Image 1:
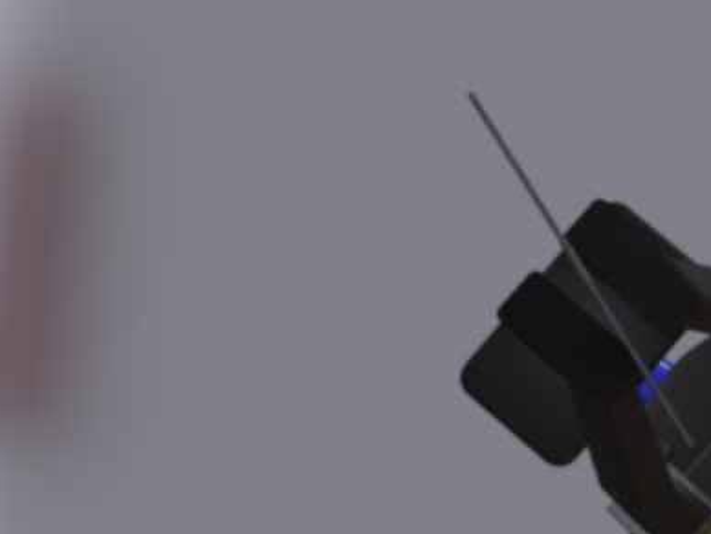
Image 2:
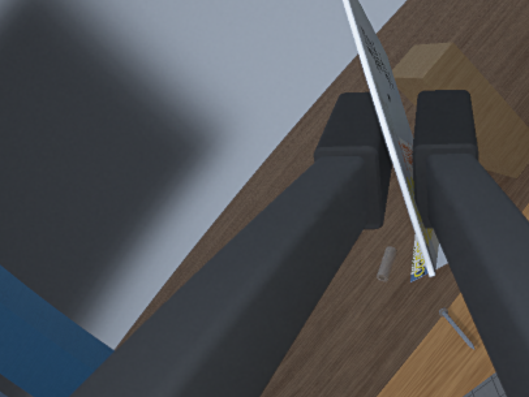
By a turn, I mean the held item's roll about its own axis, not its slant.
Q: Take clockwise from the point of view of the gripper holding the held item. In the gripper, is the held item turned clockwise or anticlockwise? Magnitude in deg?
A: Anticlockwise, 17°

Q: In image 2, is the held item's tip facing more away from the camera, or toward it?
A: Away

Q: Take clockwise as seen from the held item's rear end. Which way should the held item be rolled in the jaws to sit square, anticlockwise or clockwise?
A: Clockwise

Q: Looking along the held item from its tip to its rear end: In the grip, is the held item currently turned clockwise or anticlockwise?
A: Clockwise

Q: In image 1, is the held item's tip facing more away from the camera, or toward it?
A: Toward
